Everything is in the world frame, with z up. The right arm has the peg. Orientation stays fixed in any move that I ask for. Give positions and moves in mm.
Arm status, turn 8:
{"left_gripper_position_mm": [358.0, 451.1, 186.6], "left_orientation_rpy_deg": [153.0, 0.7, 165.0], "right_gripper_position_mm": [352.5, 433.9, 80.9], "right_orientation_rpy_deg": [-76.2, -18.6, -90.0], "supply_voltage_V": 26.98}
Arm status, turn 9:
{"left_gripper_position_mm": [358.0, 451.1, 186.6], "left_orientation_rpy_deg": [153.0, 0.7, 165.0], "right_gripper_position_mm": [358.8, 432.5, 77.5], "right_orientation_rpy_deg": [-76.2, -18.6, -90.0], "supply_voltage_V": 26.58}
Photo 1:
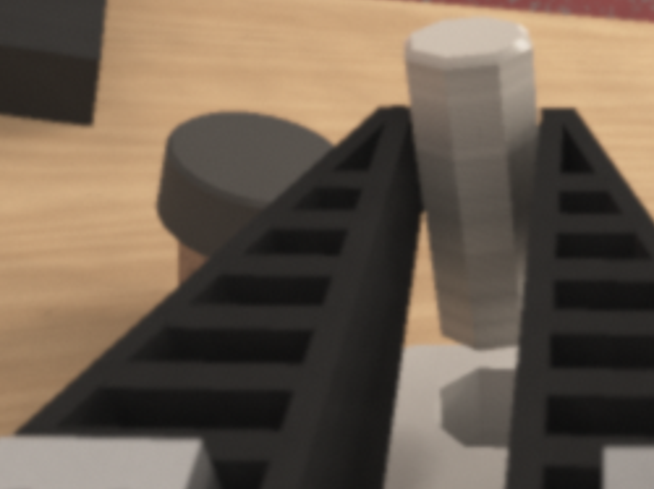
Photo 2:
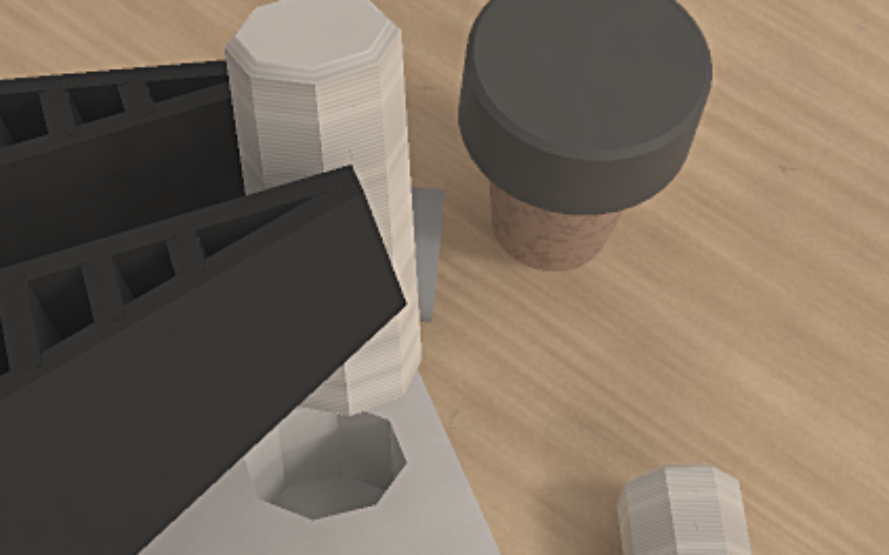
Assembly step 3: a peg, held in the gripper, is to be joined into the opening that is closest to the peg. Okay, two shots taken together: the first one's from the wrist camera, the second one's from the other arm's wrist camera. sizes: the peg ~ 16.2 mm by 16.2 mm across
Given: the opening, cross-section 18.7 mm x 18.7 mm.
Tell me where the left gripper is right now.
[358.0, 451.1, 186.6]
